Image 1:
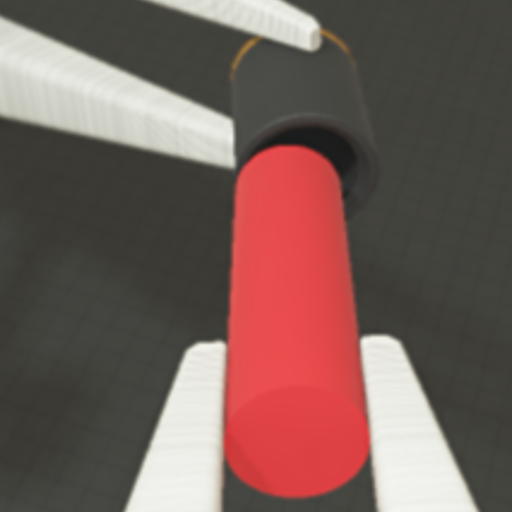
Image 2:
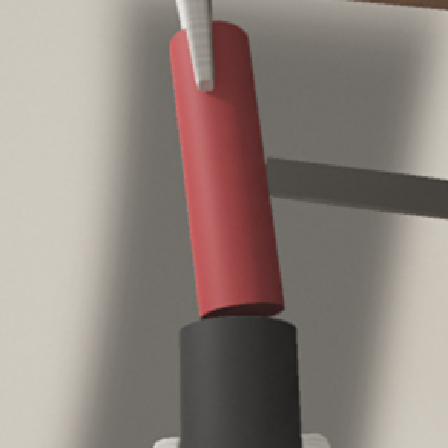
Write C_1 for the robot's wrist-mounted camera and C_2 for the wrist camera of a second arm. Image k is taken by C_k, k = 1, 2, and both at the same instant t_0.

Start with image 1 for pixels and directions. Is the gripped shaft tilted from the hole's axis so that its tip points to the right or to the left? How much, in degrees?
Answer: right, 2°

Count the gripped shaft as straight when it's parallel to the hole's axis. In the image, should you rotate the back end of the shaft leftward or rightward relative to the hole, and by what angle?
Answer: Rightward, 2°

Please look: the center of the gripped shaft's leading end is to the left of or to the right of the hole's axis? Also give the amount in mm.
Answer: left, 4.0 mm

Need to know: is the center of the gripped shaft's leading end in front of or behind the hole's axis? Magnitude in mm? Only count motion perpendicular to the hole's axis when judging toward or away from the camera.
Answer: behind, 1.0 mm

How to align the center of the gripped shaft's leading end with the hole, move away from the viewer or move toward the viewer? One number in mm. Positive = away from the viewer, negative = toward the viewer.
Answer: -1.0

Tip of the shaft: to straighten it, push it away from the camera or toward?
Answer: Toward

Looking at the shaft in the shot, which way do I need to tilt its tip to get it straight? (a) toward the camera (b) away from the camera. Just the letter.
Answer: a
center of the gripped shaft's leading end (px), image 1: (288, 192)
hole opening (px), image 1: (307, 176)
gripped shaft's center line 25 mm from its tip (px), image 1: (290, 263)
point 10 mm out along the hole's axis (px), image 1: (311, 206)
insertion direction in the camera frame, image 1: [-0.09, -0.56, 0.82]
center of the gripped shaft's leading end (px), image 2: (242, 313)
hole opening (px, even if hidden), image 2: (237, 330)
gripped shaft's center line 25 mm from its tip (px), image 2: (230, 213)
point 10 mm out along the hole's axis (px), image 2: (236, 290)
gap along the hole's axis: 3.1 mm
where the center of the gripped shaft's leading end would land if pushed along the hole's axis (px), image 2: (243, 326)
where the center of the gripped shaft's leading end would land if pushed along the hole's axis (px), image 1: (287, 183)
